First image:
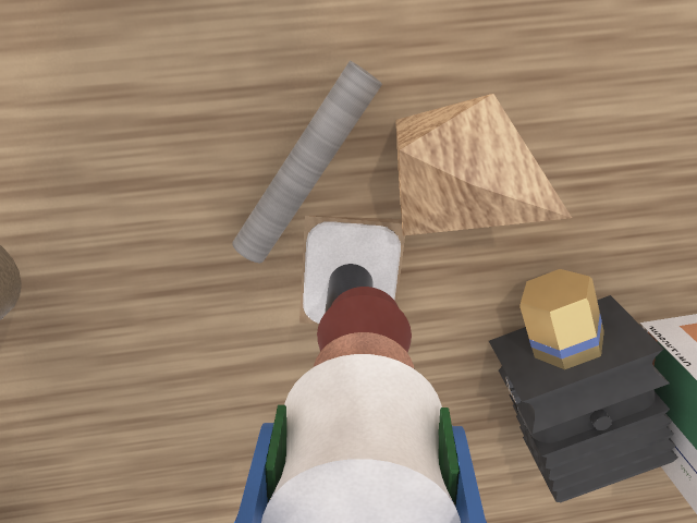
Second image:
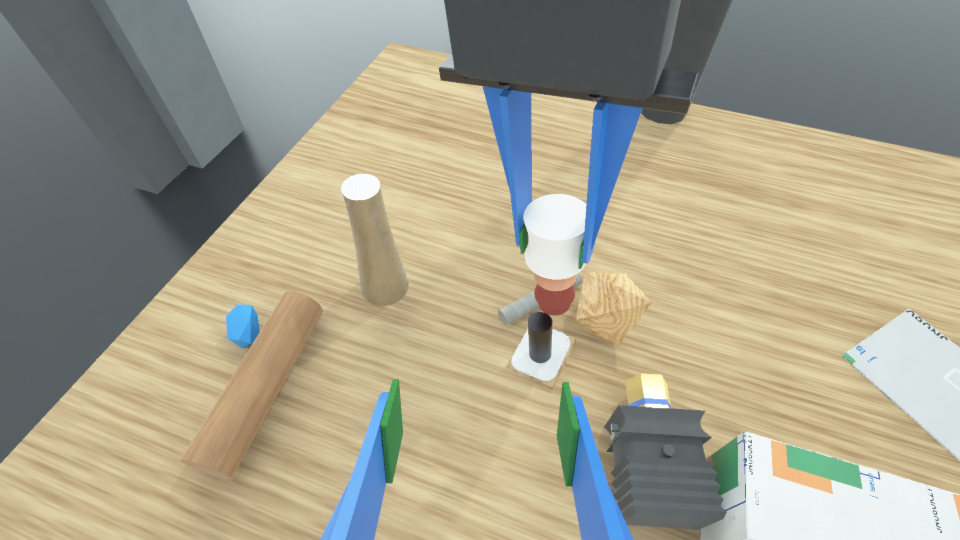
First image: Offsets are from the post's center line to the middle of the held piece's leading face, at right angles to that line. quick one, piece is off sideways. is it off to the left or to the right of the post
to the right
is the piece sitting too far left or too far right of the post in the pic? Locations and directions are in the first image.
too far right
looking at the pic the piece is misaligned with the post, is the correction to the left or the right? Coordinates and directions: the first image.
to the left
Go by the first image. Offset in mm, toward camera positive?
12 mm
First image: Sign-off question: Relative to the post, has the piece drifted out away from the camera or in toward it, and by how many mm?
In toward the camera, 12 mm
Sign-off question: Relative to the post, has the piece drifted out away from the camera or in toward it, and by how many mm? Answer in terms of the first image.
In toward the camera, 12 mm
